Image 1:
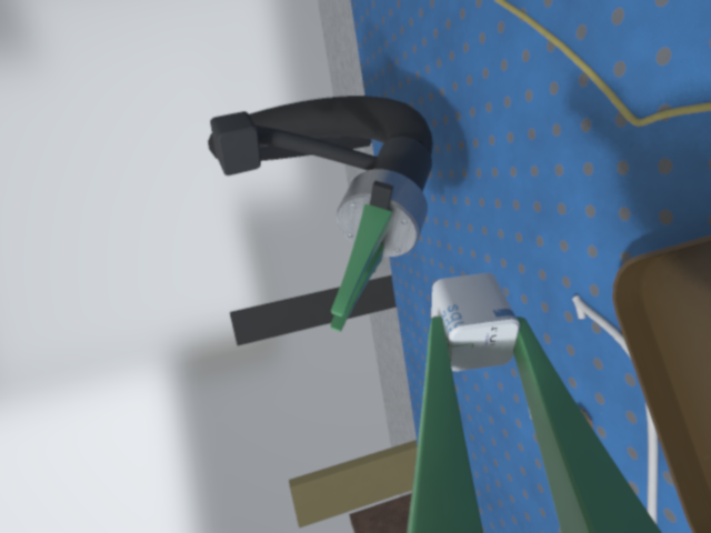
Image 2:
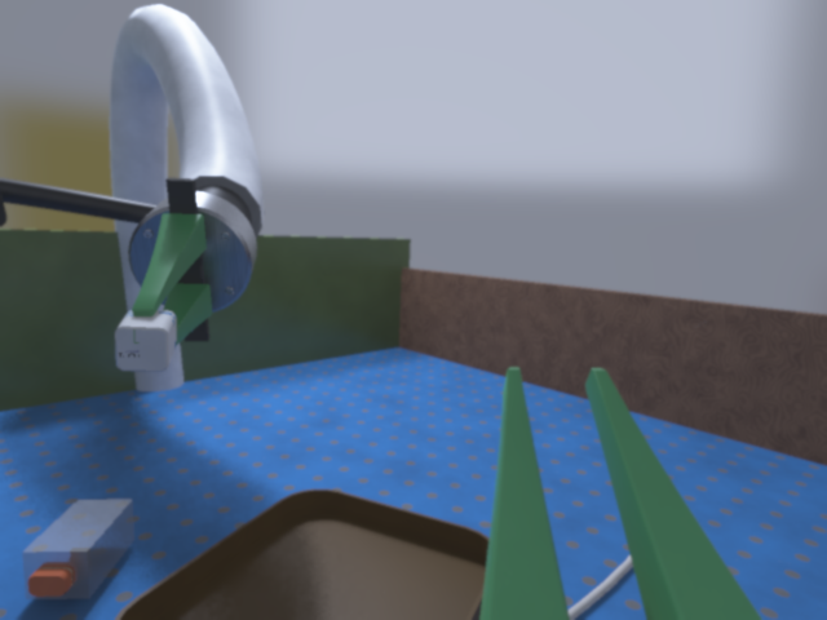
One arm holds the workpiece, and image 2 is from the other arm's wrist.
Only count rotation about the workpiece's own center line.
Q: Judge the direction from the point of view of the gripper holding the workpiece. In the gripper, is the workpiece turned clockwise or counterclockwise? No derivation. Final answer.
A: counterclockwise
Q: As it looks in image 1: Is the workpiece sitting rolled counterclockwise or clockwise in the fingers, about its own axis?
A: counterclockwise
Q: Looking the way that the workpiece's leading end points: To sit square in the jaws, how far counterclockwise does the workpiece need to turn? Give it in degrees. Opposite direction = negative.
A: -5
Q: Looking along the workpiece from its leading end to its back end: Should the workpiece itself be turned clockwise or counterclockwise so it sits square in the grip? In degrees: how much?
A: 5° counterclockwise
